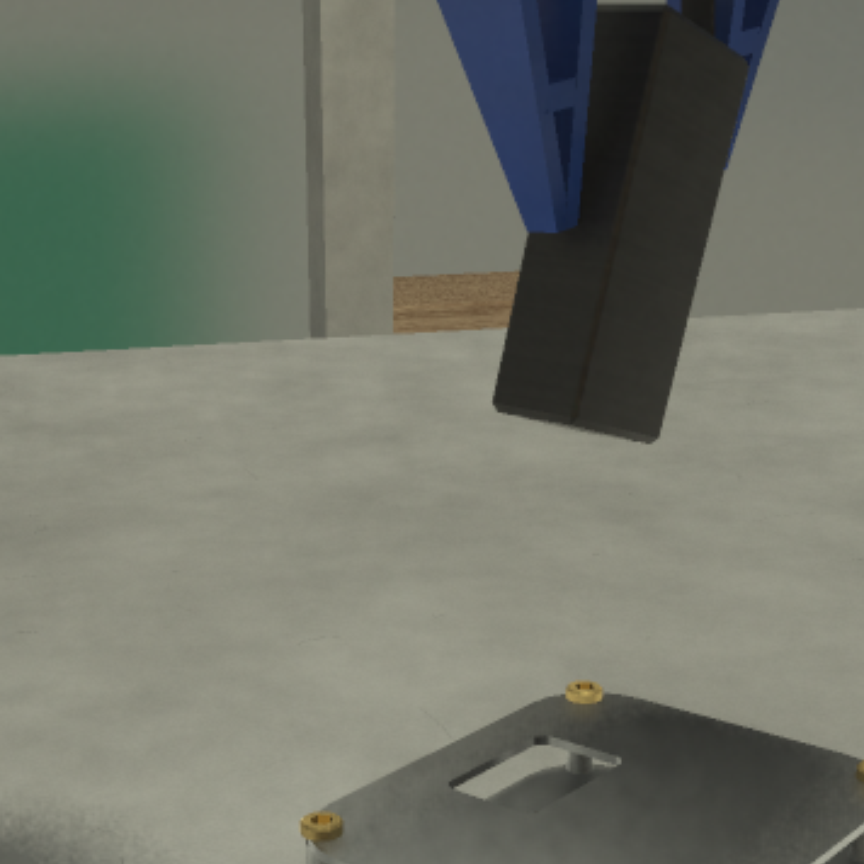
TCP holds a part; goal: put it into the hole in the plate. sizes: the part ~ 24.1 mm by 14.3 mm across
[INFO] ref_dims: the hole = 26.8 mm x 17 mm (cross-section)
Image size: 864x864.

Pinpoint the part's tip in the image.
[575, 428]

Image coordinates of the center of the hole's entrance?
[536, 772]

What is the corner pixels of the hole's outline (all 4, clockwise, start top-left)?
[442, 785], [540, 733], [627, 759], [531, 815]

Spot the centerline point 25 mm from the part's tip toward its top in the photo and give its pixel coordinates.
[618, 242]

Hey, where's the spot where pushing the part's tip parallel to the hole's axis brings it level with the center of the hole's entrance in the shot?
[556, 778]

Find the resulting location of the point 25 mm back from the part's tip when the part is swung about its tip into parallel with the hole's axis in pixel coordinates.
[585, 238]

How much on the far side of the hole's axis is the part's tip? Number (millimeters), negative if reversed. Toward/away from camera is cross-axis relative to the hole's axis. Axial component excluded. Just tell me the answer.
-2.2

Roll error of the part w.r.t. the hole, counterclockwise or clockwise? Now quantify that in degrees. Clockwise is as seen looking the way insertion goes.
0.2° clockwise

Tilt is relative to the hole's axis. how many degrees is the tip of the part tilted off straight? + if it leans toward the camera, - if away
+13.1°

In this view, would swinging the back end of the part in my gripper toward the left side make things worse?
No

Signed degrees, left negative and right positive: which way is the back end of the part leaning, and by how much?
+10.2°

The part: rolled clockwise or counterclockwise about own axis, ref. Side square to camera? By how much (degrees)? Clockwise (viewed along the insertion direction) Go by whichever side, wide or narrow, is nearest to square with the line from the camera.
32.3° clockwise

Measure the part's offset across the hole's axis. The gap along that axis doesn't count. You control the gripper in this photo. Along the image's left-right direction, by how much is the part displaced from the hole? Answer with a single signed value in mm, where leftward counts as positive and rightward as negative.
-3.2 mm
